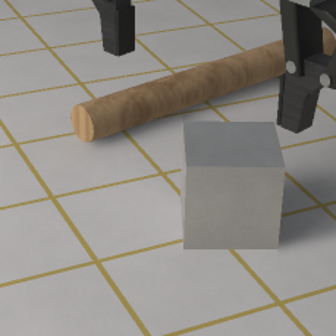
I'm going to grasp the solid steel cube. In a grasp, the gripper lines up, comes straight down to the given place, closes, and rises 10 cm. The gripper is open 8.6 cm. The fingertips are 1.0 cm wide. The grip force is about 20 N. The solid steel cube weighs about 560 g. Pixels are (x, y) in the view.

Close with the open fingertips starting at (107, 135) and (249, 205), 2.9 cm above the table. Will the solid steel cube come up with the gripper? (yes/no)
no
